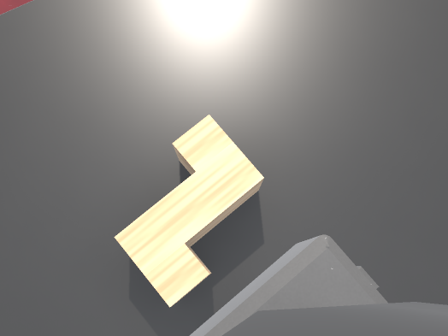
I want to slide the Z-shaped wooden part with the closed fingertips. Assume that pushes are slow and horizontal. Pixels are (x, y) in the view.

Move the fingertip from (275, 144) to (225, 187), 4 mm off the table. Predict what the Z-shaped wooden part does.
It slides along with almost no turn.
